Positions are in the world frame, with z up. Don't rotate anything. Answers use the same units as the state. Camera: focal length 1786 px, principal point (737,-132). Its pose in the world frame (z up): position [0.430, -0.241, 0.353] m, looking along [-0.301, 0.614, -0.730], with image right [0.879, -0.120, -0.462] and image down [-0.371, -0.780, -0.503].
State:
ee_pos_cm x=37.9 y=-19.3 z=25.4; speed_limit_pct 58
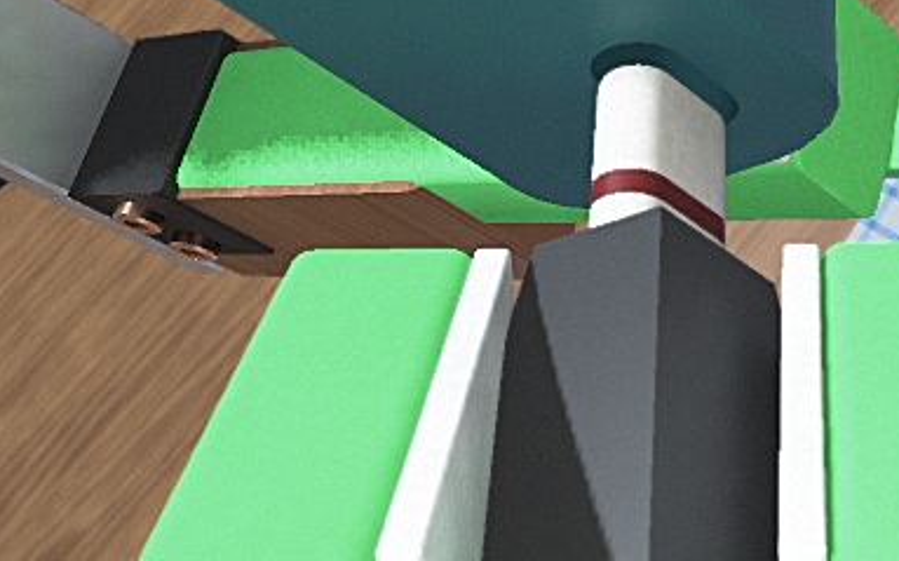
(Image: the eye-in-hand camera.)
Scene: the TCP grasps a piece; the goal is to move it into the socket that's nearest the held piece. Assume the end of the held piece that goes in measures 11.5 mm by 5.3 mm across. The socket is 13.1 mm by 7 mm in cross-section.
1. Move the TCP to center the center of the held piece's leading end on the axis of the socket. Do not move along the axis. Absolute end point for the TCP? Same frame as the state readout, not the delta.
x=37.9 y=-19.3 z=25.4

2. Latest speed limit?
58%
